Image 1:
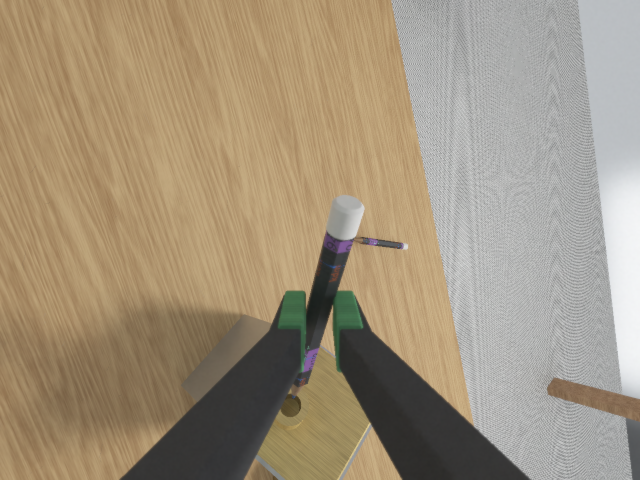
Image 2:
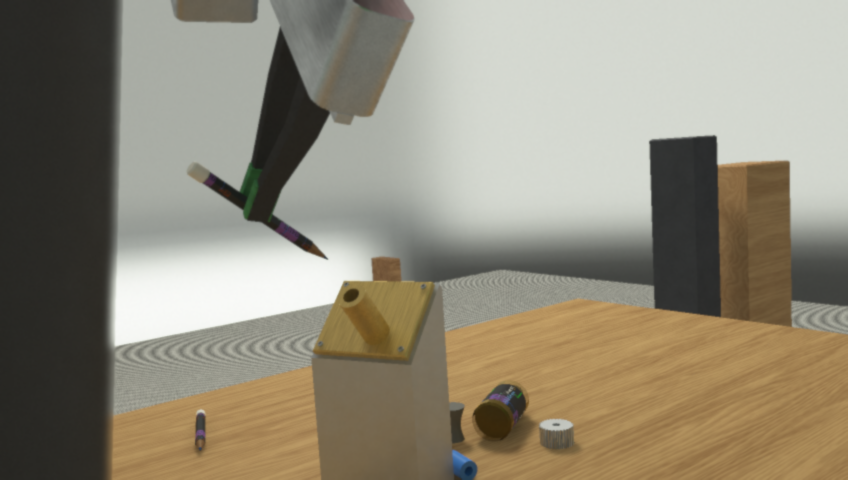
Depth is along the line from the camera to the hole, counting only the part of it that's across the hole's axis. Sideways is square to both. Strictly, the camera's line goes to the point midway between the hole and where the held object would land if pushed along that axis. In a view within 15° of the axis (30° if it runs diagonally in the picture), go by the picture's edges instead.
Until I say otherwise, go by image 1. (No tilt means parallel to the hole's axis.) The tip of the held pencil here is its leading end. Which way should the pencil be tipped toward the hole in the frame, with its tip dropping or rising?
rising
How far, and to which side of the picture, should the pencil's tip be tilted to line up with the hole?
6° to the right
